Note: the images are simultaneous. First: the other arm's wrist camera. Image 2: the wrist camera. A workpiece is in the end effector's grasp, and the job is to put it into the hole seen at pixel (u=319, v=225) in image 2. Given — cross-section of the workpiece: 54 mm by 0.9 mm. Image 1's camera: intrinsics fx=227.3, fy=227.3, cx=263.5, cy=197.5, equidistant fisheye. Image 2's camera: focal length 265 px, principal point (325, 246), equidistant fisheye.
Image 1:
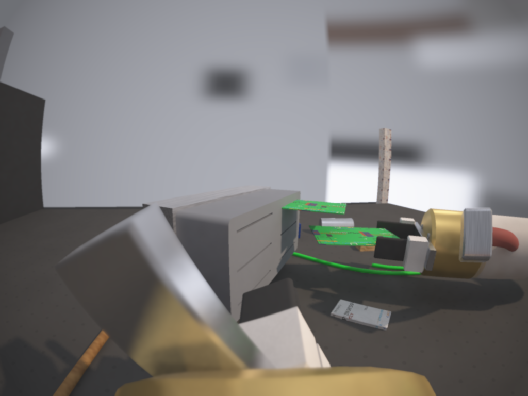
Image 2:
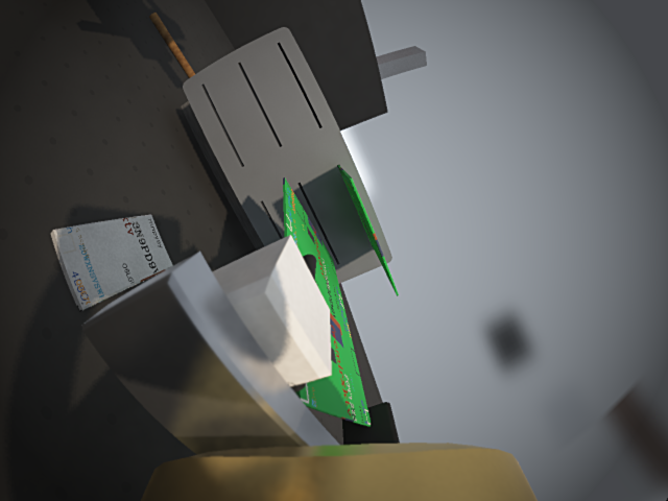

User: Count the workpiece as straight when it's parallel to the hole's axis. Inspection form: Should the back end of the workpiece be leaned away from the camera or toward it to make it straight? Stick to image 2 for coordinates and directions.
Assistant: The back end should be leaned 19° toward the camera.

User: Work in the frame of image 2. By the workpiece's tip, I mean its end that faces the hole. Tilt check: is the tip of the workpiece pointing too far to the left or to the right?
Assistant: left

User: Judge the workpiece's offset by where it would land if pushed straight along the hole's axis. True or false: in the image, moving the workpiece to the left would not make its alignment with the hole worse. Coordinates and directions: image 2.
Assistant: False

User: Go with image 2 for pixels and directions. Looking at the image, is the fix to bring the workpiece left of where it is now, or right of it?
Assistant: The fix is to bring it right.

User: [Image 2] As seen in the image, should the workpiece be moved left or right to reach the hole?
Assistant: Right

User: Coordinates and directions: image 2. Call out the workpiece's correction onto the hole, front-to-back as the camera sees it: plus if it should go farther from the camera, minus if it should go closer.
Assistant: +9.5 mm

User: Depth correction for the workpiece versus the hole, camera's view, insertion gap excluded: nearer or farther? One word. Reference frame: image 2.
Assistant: farther

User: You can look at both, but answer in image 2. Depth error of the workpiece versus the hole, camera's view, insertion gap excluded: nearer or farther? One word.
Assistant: nearer
